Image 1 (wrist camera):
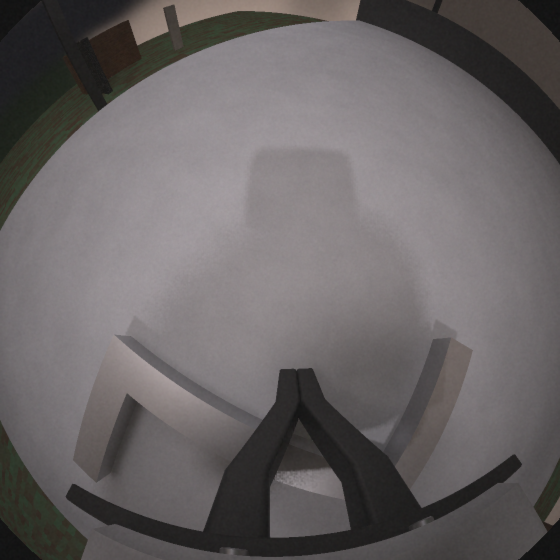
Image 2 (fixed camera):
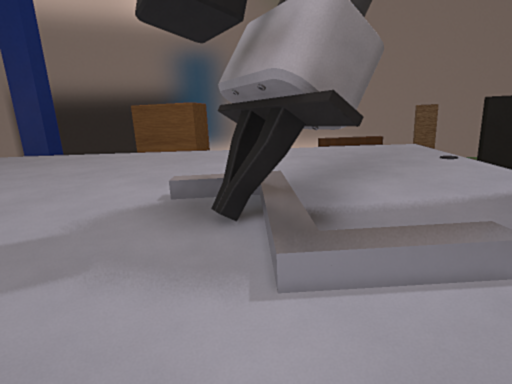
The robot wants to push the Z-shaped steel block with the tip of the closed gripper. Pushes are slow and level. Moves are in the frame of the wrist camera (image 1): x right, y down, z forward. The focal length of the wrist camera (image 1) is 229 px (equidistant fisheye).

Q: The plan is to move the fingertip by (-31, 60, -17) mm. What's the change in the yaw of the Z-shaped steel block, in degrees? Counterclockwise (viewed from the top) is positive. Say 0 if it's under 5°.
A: 0
